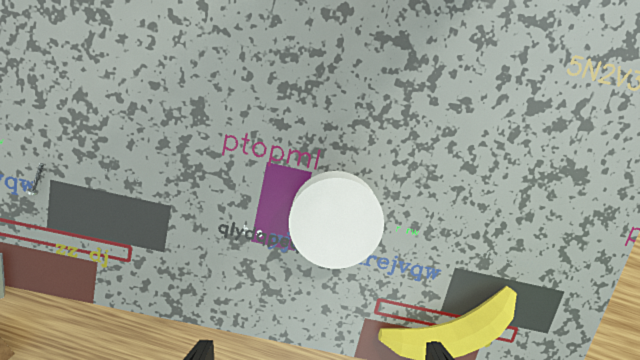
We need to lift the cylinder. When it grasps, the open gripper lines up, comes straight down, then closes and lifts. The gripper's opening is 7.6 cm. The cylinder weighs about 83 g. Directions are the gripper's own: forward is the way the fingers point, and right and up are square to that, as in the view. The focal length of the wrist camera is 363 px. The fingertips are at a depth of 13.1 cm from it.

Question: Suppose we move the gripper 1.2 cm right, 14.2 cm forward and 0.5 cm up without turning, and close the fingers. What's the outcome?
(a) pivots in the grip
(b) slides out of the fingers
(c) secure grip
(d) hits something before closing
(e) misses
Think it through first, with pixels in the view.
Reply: Open fingertips: (285, 218) and (387, 219)
Their height above the table: 1.3 cm
Way in: clear.
The fingers overlap it by 1.3 cm from their tips.
Width at the pads: 6.6 cm
Once gripped, the pads press on it head-on.
Weight: about 83 g
Center of mass: (335, 218), 0.1 cm horizontally from the middle of where it's gripped
The pads can hold that.
Answer: c

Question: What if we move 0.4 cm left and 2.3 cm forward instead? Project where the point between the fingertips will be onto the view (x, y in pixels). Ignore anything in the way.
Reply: (310, 317)

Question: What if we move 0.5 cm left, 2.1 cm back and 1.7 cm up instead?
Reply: (303, 353)

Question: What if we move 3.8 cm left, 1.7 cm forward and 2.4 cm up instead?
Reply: (223, 271)

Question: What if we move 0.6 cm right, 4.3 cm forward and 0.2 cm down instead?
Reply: (332, 297)

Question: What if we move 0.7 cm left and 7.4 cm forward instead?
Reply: (308, 264)

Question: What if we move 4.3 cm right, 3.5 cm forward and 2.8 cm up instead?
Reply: (418, 244)
